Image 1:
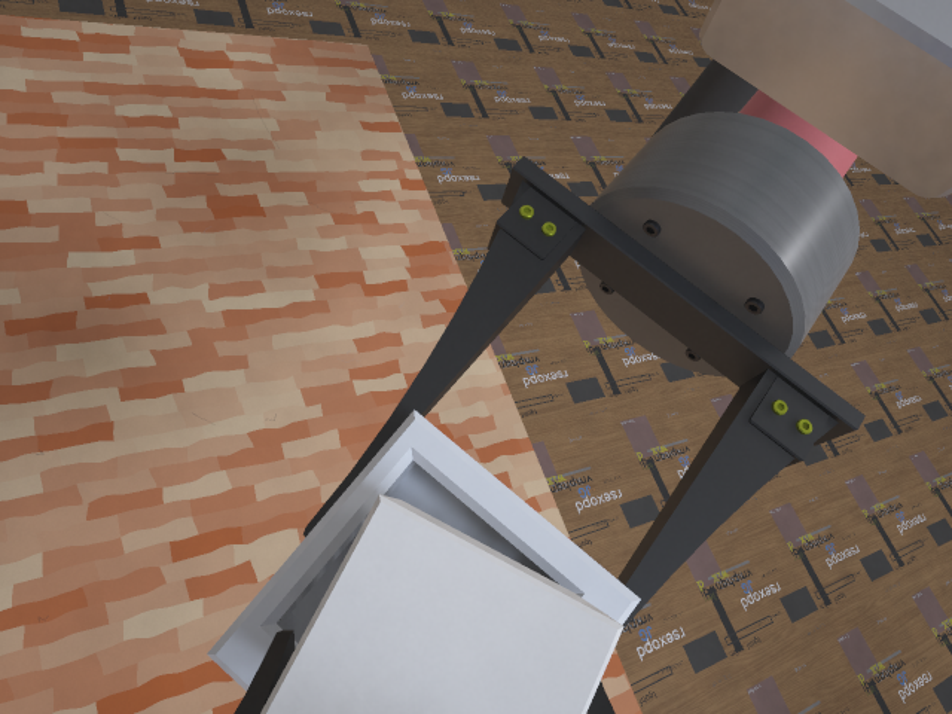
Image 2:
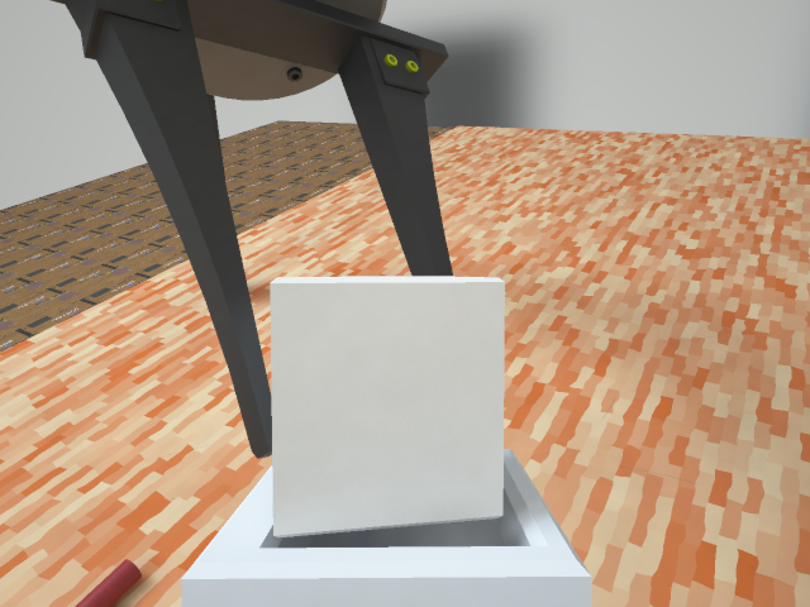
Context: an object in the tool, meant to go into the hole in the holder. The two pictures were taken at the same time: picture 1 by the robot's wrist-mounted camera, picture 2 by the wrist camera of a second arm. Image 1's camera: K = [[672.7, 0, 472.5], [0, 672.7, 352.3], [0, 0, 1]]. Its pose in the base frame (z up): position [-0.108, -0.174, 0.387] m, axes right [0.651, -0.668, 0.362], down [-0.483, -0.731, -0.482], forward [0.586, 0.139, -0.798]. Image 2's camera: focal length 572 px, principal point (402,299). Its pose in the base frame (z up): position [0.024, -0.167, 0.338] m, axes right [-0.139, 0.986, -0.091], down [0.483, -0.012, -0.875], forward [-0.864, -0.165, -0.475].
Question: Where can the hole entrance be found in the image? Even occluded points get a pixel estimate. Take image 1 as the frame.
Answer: (423,609)
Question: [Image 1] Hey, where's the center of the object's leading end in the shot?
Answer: (441,637)
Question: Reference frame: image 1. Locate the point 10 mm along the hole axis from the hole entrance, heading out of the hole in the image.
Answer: (420,618)
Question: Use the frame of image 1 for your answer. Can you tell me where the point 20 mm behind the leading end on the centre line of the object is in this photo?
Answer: (438,658)
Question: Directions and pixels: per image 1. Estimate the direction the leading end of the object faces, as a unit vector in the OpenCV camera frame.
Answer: [-0.02, 0.23, 0.97]
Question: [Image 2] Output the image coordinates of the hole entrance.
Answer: (404,495)
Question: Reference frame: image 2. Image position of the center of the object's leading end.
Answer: (375,487)
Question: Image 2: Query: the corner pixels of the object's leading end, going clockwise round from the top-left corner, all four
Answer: (281,462), (441,452), (497,518), (278,537)
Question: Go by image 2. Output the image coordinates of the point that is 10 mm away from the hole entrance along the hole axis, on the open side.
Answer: (404,447)
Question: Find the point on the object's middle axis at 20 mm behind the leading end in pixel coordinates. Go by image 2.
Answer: (375,392)
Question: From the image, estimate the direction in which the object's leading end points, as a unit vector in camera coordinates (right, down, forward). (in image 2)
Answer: [0.00, 1.00, 0.05]
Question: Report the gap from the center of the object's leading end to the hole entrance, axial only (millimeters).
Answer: 1 mm
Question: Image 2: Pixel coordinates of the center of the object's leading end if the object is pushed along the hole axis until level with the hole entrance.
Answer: (375,492)
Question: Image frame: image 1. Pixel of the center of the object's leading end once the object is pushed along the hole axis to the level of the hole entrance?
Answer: (441,636)
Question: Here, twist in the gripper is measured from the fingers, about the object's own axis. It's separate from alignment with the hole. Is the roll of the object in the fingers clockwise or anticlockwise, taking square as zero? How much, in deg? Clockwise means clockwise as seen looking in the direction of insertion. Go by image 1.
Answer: Clockwise, 28°
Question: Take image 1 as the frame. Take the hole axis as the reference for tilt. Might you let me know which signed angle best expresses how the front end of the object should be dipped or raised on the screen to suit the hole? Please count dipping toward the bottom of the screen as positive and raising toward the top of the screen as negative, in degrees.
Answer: -2°
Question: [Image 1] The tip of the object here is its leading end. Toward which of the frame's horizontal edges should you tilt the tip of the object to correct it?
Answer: Toward the top edge
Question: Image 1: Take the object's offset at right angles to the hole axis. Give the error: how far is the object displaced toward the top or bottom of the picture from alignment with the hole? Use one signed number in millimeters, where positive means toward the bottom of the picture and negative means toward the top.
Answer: +5 mm
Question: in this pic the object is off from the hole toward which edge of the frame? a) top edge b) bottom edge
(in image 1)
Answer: b
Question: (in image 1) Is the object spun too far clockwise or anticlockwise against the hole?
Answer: anticlockwise
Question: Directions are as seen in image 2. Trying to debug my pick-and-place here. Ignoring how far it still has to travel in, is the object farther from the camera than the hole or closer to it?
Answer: Farther
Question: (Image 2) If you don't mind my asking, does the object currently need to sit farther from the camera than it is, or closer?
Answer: closer
